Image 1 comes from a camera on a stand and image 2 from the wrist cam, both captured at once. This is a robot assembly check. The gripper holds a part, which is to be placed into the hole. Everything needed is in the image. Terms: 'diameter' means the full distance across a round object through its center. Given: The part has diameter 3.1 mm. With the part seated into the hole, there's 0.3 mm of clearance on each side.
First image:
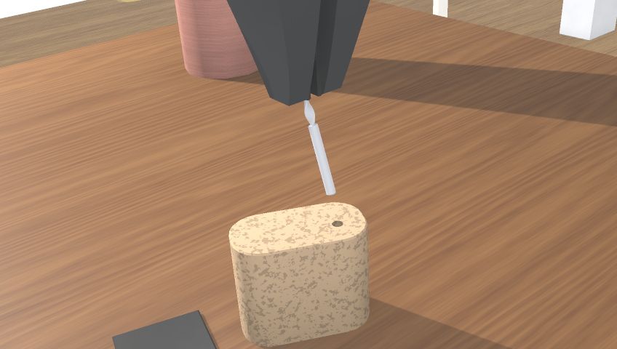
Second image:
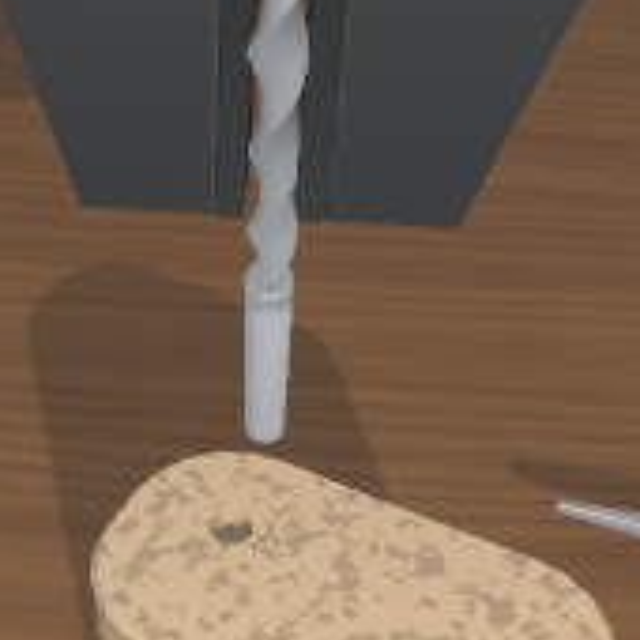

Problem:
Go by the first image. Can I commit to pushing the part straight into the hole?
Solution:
No. Tilt the part's back end 12 degrees to the right and 17 degrees toward the viewer, pivoting on its bottom. Shift the part 1.5 mm to the right and 1.9 mm away from the viewer. Then slide it straight in.
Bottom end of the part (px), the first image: (331, 194)
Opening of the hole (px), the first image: (337, 223)
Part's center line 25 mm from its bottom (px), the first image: (310, 117)
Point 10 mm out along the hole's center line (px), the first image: (336, 197)
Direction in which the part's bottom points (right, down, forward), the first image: [0.26, 0.94, 0.20]
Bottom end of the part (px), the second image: (264, 426)
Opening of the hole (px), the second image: (231, 527)
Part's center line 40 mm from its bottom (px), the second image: (275, 97)
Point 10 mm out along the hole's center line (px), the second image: (234, 449)
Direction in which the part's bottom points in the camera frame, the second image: [-0.03, 0.58, 0.82]
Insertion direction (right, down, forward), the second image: [-0.06, 0.82, 0.56]
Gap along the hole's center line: 12.3 mm
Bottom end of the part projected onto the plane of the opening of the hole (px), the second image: (258, 524)
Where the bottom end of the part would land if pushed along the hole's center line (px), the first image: (333, 227)
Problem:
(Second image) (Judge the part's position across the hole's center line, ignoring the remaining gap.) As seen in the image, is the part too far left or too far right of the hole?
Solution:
Too far right
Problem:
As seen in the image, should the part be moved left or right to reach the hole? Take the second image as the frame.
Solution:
Left
